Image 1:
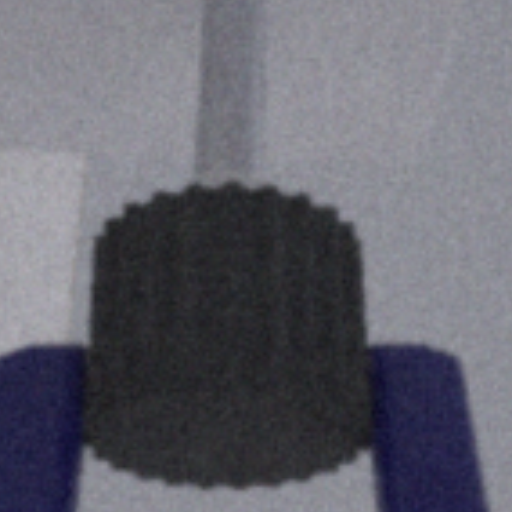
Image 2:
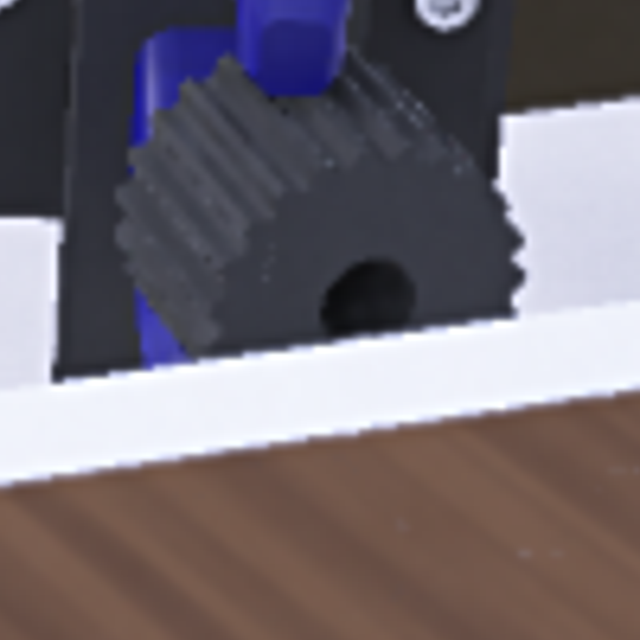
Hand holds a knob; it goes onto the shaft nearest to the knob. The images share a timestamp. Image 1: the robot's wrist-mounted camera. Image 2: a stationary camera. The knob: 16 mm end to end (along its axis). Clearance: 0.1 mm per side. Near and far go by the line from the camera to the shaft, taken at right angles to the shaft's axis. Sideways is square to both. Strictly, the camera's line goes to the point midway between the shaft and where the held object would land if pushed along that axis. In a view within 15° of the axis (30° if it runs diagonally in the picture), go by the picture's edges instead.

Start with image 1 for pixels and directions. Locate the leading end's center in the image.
[227, 253]
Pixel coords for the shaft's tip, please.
[227, 188]
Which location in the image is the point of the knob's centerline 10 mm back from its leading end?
[227, 371]
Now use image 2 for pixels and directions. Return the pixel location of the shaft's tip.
[355, 382]
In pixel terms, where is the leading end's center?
[368, 304]
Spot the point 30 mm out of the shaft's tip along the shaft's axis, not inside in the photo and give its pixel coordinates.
[165, 177]
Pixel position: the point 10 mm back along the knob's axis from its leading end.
[305, 230]
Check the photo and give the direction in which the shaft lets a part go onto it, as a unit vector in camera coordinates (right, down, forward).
[0.39, 0.42, -0.82]
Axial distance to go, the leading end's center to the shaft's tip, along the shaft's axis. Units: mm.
9 mm
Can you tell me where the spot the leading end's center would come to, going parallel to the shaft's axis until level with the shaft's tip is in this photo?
[428, 367]
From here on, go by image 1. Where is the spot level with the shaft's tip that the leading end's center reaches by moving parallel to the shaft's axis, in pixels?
[231, 158]
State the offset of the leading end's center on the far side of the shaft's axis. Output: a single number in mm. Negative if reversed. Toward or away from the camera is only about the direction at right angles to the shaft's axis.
-5
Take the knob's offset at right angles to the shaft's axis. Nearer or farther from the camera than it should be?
nearer
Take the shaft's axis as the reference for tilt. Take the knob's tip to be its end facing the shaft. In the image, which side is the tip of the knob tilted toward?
Left
